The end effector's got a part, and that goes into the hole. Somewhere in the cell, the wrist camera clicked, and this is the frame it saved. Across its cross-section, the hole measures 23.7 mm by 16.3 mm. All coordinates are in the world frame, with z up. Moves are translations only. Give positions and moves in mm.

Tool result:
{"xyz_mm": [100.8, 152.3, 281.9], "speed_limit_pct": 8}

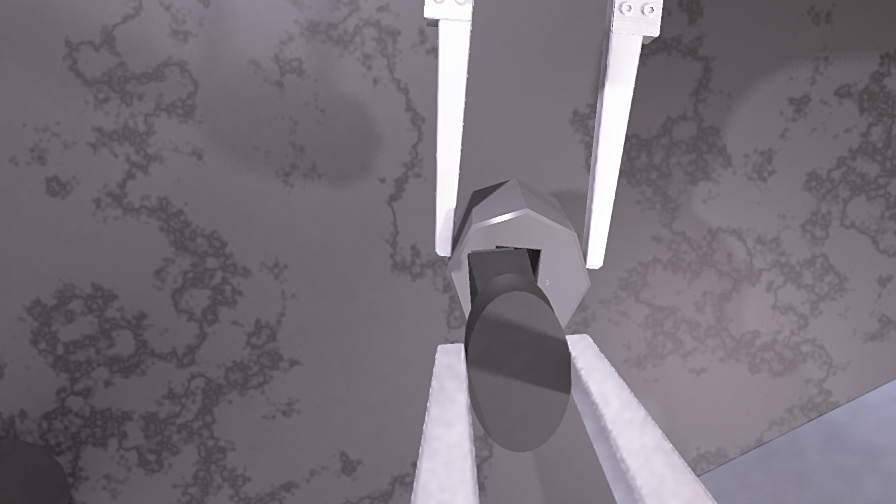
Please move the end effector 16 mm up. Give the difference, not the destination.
[0.0, 0.0, 16.0]
